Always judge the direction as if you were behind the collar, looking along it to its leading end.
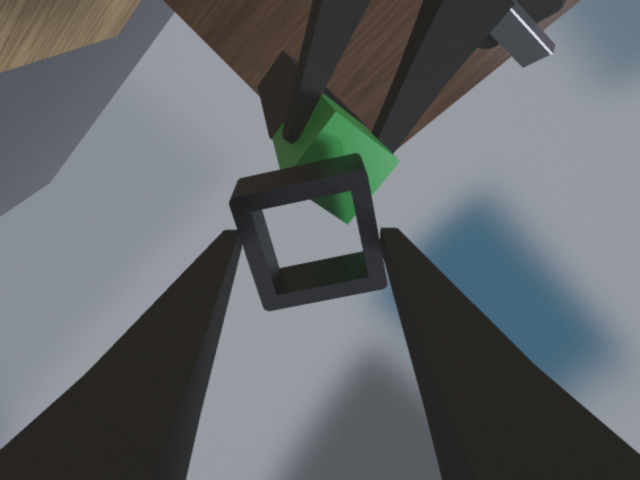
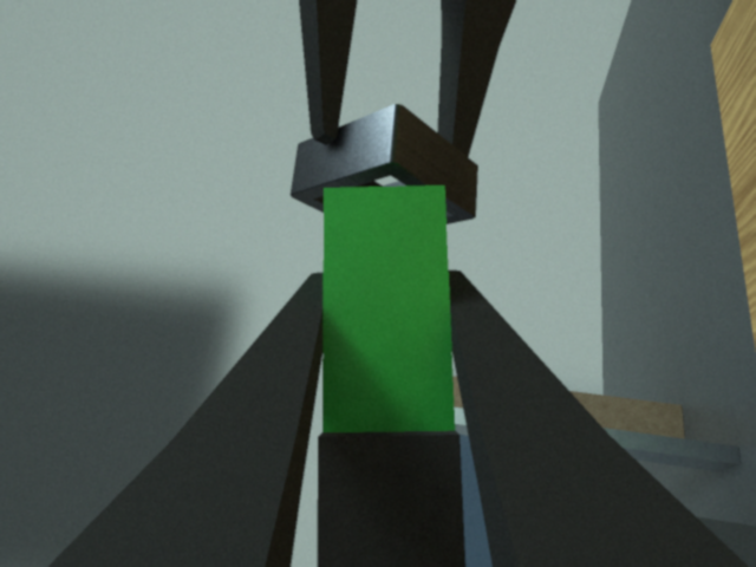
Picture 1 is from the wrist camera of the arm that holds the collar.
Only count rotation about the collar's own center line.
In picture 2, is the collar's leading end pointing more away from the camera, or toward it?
toward
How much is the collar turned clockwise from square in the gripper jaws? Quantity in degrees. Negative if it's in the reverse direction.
-12
